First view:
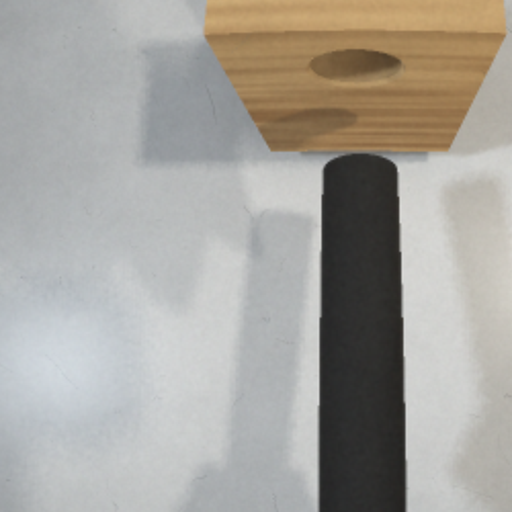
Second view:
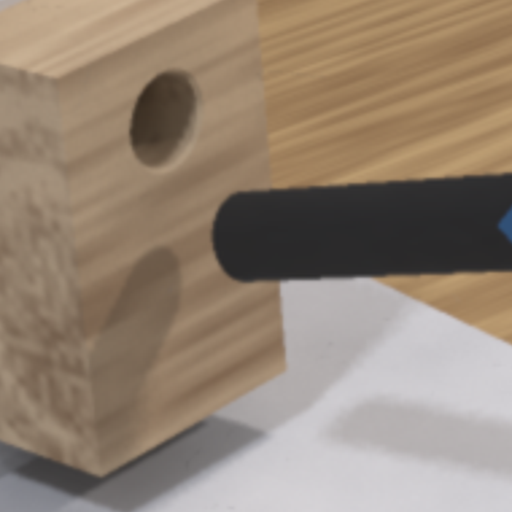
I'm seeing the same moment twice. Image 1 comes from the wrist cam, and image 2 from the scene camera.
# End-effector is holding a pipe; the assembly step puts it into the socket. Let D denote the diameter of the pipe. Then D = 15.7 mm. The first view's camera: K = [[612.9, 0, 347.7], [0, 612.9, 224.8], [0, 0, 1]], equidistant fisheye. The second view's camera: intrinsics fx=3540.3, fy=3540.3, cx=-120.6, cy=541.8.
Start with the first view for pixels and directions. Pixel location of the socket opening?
[355, 69]

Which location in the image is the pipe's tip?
[360, 172]

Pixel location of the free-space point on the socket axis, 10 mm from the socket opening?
[355, 120]

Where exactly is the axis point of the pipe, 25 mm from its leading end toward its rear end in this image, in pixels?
[361, 287]

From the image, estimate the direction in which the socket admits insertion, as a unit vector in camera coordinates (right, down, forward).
[0.01, -0.99, 0.14]

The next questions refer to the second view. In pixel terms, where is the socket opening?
[167, 121]

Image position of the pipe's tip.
[244, 236]

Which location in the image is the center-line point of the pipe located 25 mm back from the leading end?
[350, 231]

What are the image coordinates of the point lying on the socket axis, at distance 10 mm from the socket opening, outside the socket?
[209, 132]

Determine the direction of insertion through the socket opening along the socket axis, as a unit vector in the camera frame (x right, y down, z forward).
[-0.68, -0.27, 0.69]

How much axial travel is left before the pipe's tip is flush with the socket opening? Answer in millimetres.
15.4 mm

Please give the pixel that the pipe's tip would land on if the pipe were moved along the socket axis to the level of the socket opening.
[179, 218]

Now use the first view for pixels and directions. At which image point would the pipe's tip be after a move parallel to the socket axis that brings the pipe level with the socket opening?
[360, 102]

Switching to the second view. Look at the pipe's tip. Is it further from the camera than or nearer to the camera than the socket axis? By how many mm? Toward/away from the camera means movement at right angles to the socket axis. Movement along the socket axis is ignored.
10.1 mm further

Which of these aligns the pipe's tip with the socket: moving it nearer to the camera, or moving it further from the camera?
nearer

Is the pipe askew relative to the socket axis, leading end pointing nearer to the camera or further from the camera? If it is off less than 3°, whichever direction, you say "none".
further

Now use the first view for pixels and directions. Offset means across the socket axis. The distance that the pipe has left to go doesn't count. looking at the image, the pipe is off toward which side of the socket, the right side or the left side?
the right side

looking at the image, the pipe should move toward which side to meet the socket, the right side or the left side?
the left side
